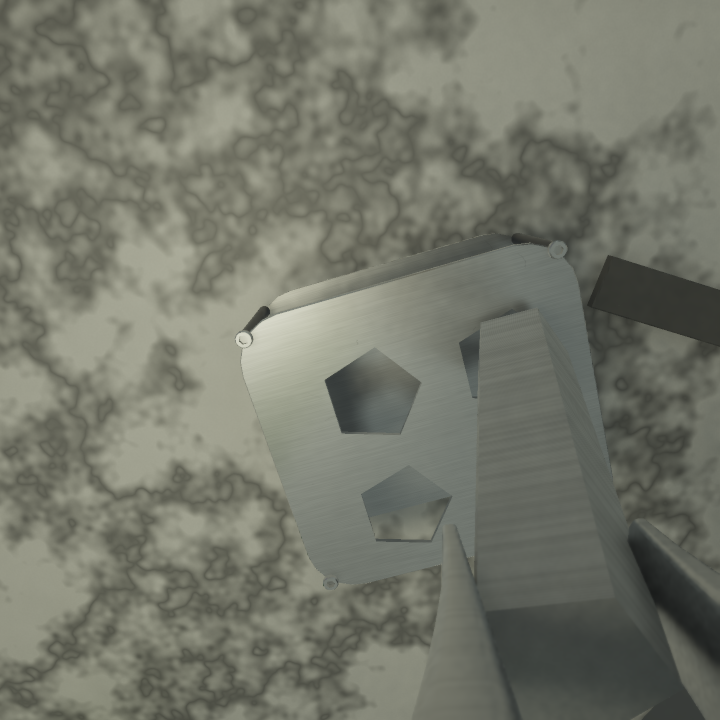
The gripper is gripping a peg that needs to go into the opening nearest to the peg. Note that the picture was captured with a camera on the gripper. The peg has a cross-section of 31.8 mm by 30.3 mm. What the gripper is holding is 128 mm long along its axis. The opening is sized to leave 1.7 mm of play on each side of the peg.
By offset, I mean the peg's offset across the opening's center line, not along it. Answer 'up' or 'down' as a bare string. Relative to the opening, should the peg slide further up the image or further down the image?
down

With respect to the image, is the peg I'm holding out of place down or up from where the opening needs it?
up

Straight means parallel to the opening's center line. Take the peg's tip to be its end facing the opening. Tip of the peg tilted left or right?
Right

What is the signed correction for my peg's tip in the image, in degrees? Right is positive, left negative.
-12.1°

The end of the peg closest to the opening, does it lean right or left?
It leans right.

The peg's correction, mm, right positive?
-2.7 mm

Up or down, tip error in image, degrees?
Up 7.5°

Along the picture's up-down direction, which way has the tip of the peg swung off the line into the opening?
Upward

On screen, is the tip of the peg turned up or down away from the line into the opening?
up

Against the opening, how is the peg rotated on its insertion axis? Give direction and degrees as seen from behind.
Clockwise 14.4°

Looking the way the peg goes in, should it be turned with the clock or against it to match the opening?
Against it
